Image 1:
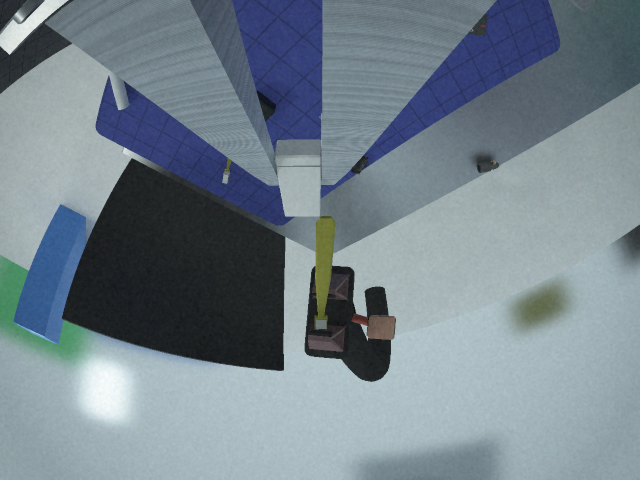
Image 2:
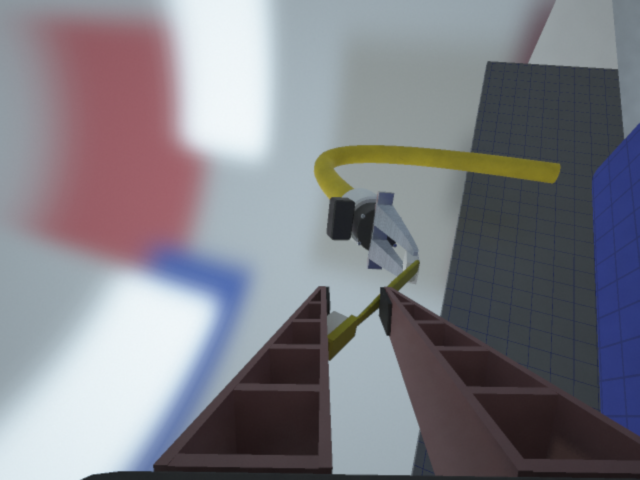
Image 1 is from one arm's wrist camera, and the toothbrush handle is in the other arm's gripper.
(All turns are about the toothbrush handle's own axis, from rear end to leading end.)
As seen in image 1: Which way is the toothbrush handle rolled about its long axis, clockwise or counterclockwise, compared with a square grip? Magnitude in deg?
counterclockwise, 8°
